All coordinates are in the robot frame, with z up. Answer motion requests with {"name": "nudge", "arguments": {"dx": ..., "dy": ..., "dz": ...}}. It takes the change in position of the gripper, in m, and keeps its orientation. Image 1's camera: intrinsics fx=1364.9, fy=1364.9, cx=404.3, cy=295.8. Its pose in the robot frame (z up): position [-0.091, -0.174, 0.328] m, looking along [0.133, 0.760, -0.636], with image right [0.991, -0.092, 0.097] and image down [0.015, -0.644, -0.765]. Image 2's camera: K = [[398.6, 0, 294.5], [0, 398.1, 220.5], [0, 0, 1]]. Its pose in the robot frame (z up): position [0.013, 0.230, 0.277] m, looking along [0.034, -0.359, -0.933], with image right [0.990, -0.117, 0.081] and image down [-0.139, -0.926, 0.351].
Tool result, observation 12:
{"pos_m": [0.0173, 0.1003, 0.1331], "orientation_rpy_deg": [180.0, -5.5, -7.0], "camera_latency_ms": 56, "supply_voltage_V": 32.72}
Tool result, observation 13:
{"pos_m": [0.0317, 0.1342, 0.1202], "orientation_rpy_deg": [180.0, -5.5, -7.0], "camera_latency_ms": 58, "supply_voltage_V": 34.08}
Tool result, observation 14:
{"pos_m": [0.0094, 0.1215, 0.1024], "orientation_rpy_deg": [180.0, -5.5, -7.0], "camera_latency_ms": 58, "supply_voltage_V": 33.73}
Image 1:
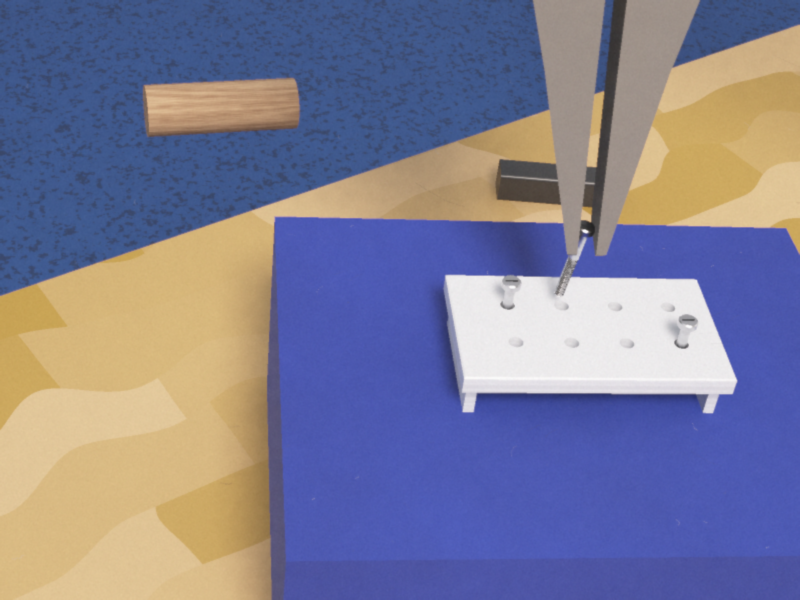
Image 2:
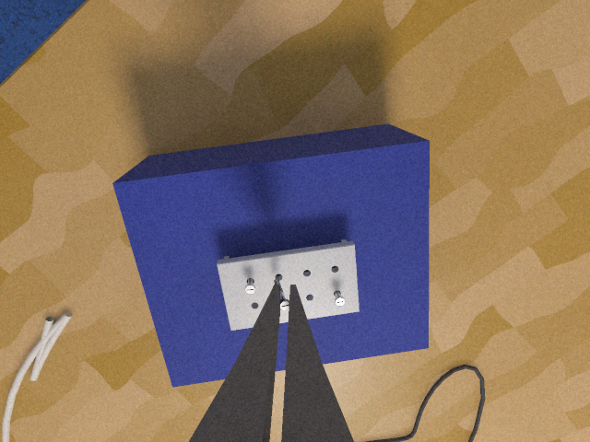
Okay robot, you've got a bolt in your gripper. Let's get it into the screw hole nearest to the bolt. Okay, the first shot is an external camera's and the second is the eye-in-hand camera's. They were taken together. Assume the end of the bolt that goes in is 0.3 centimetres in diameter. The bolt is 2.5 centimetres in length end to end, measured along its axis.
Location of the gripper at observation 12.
[0.0173, 0.1003, 0.1331]
